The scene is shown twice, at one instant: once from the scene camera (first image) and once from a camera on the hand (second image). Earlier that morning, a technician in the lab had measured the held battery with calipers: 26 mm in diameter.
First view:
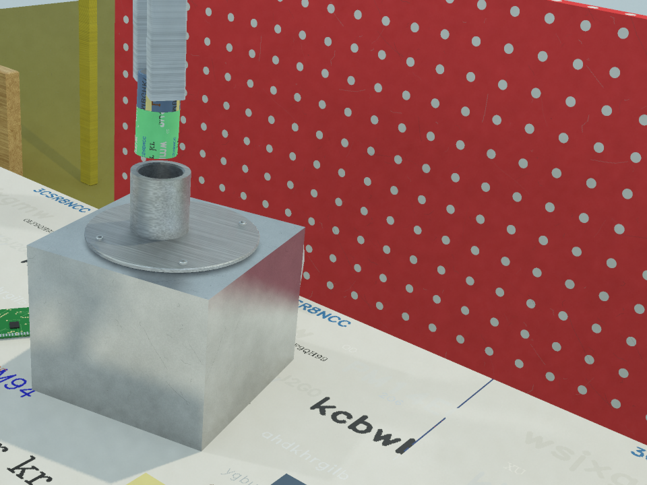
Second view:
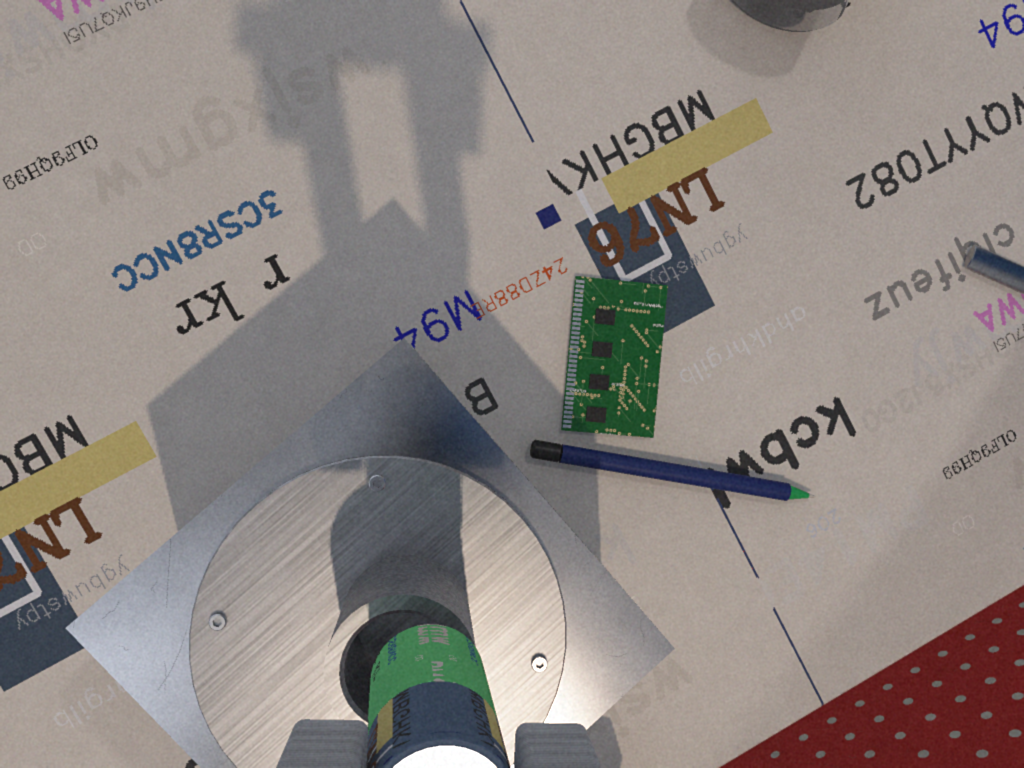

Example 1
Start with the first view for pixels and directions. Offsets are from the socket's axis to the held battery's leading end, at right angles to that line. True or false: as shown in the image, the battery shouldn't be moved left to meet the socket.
True

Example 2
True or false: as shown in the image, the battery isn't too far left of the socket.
False

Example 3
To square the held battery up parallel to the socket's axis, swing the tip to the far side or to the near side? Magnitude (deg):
3 degrees to the far side

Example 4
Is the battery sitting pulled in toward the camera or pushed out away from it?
Pushed out away from the camera, 5.7 mm.

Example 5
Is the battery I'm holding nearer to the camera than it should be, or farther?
It's farther than it should be.

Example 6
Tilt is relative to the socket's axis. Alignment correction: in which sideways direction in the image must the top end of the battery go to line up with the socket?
Left

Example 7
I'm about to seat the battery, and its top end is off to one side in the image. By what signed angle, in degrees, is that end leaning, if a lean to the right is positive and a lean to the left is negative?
2°

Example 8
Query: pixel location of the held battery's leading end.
(156, 153)

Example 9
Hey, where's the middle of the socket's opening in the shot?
(160, 170)

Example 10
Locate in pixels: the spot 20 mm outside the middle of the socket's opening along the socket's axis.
(161, 139)

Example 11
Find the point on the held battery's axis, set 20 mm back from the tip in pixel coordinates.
(157, 121)

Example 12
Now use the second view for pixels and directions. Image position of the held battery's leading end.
(427, 678)

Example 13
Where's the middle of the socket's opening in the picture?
(401, 670)

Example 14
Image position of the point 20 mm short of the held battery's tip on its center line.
(432, 722)

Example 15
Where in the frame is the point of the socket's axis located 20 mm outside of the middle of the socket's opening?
(398, 707)

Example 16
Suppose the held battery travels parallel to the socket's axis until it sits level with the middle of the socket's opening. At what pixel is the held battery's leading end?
(428, 663)

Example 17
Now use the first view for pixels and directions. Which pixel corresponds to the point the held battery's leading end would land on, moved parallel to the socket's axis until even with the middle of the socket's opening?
(155, 167)

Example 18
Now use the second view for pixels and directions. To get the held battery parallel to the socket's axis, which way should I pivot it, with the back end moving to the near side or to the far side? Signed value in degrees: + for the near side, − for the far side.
2

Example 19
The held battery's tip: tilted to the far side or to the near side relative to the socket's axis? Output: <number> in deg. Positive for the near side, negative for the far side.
2
